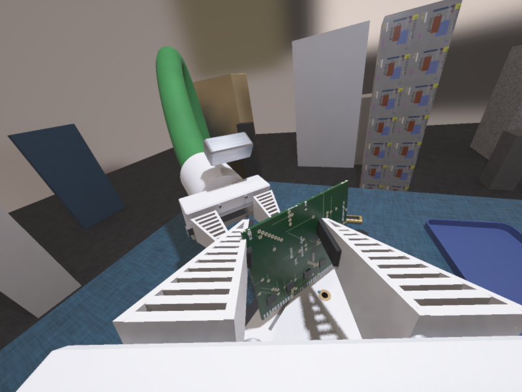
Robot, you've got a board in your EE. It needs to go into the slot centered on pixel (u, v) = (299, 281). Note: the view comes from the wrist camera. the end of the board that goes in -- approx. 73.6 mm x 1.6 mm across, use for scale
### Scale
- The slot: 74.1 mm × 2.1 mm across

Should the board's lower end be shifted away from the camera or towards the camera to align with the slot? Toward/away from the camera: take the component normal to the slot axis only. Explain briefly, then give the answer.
Bottom at (307,285), slot at (299,281)
Gap along the axis ≈ 4.4 mm
Pushed straight in, it lands at (307,289)
Its miss has a component of 7.2 px towards the camera
Scale that way ≈ 1.32 px/mm
Offset = 7.2 / 1.32 = 5.5 mm
Answer: away
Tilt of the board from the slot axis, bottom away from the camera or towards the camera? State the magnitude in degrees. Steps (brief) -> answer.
If it were straight, the board would be seen about 34° from end-on
It's seen about 38° from end-on
Its top leans 38 - 34 = 4° away from the camera, so its bottom points towards the camera
Answer: towards, 4°
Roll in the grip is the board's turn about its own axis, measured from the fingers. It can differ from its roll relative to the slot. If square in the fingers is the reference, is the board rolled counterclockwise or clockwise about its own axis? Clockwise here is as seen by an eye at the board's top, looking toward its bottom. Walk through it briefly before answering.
Across its bottom, its midline runs from (263,318) to (341,259)
Square in the fingers, that would run from (255,290) to (360,279)
So it's rolled about 32° counterclockwise
Answer: counterclockwise
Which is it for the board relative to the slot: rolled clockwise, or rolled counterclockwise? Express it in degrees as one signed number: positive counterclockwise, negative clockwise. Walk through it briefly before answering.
Across its bottom, its midline runs from (263,318) to (341,259)
Matched to the slot, that would run from (278,333) to (327,252)
So it's rolled about 19° clockwise
Answer: -19
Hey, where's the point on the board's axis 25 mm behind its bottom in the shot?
(305,257)
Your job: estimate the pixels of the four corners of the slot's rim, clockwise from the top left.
(318,248), (321,249), (271,329), (269,327)
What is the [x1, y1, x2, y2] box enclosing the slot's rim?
[269, 248, 321, 329]
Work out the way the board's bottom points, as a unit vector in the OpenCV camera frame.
[0.15, 0.89, 0.43]
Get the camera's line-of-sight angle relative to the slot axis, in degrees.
35°
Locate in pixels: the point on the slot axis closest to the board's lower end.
(299,277)
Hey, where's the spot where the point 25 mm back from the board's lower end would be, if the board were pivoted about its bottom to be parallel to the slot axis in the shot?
(306,259)
